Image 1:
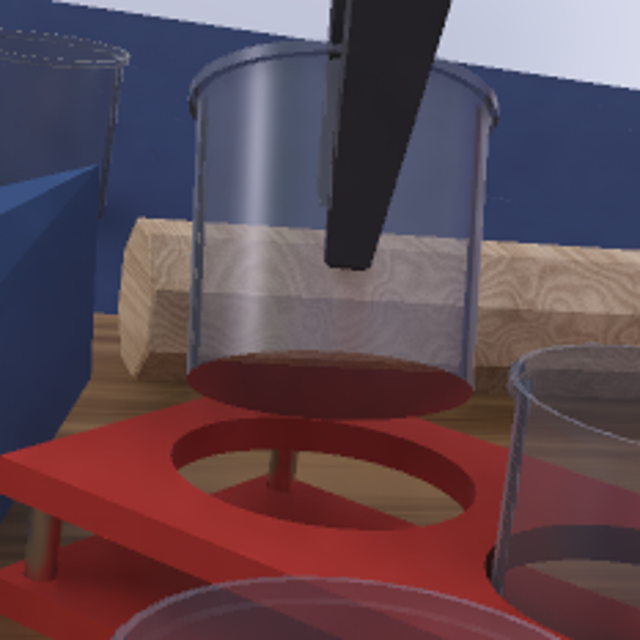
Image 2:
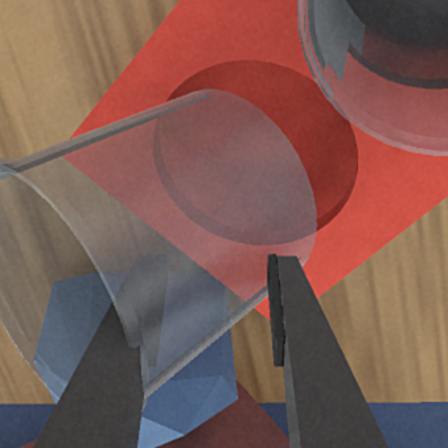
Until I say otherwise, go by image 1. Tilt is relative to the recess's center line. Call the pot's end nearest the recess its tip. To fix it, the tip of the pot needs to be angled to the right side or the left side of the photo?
It needs to be angled to the left side.
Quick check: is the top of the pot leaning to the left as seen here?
Yes.
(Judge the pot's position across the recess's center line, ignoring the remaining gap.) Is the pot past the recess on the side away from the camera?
Yes
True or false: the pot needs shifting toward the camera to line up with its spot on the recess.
True
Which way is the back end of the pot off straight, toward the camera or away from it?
Away from the camera, by 31.4°.
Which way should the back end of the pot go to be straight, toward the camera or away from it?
Toward the camera, by 31.4°.
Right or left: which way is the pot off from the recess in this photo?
It's off to the left.
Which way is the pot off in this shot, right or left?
It's off to the left.
